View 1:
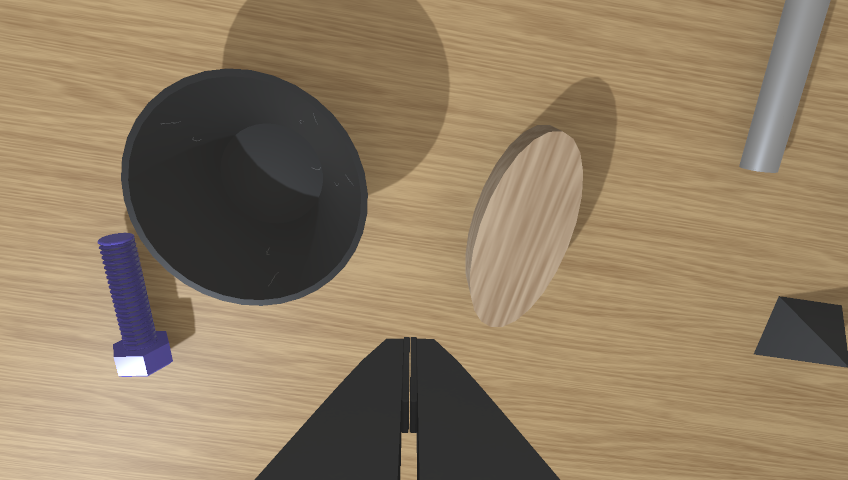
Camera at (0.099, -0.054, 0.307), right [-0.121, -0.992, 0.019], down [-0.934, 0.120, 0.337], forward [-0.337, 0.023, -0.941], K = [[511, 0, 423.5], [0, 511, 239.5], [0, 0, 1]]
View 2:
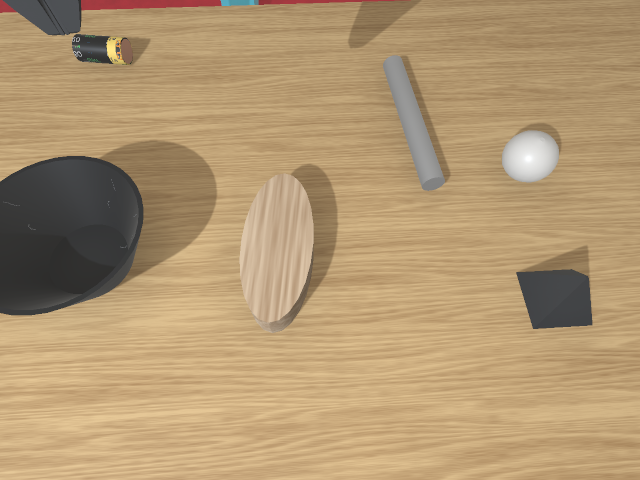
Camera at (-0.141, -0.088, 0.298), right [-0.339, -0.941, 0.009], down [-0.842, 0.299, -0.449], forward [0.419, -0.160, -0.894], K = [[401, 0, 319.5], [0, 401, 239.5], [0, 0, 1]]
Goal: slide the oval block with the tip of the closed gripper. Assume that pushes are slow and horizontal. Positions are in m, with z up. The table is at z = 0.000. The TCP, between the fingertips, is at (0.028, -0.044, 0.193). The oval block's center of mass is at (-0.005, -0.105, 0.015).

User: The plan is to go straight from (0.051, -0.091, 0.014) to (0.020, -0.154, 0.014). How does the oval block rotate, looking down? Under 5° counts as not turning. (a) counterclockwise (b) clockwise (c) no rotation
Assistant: b
